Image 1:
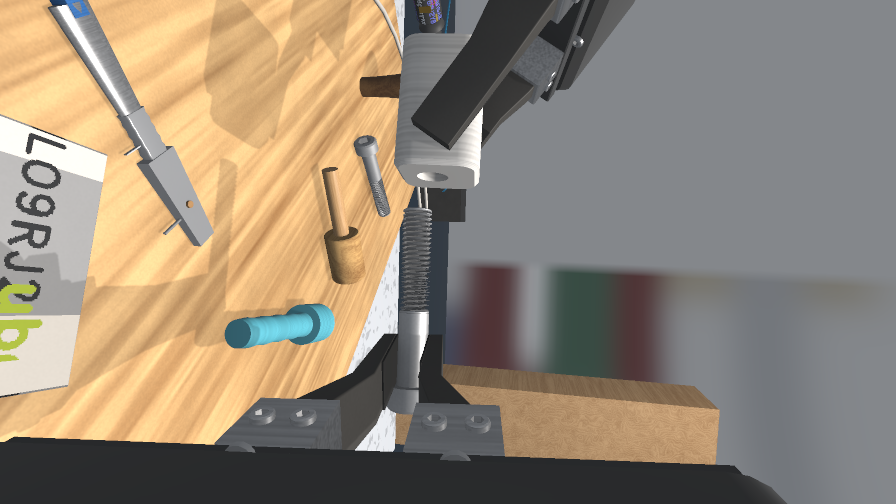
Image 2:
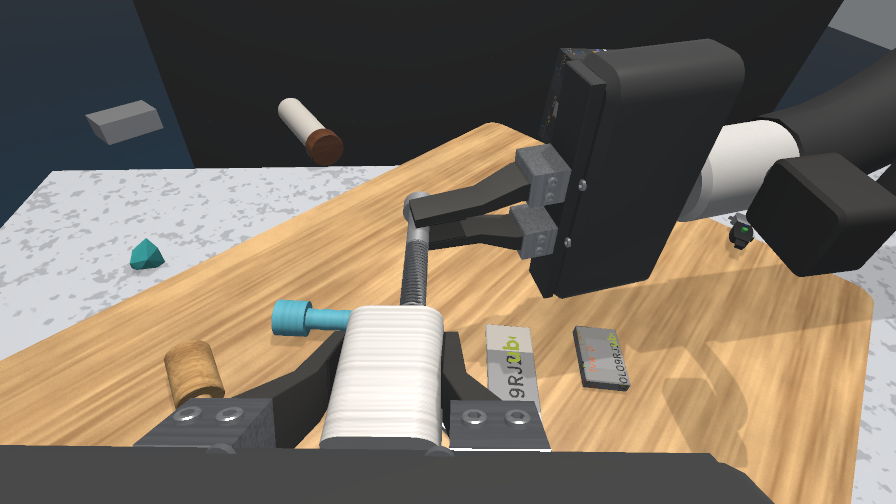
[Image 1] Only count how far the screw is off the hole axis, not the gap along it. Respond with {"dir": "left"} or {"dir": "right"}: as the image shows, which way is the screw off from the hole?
{"dir": "left"}

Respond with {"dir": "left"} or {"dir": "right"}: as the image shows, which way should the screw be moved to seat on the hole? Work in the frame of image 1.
{"dir": "right"}

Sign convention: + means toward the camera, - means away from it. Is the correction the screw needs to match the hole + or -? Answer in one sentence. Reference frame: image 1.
The correction is -.

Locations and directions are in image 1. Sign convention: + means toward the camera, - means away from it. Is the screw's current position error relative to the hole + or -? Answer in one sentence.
The error is +.

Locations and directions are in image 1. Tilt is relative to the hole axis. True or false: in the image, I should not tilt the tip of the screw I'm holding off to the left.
True

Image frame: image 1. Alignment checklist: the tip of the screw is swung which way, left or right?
left

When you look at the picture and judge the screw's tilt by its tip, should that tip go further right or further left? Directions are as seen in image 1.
The tip should go further right.
